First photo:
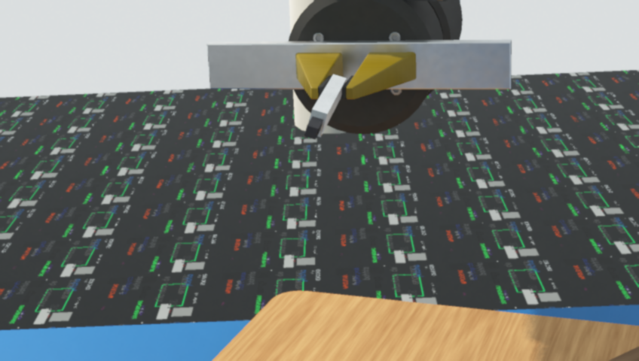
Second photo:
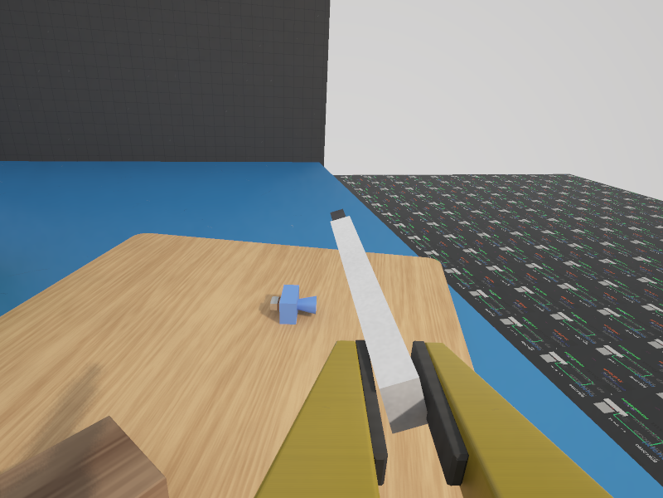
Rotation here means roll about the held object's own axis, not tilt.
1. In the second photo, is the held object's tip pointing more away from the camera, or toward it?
Away
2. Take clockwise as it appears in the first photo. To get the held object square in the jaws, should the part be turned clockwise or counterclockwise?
Counterclockwise
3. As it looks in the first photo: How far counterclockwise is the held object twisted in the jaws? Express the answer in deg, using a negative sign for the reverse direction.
-18
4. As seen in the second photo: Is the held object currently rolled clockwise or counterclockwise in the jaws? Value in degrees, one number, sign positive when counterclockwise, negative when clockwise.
18
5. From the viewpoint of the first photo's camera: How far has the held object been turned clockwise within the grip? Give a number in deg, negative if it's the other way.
18
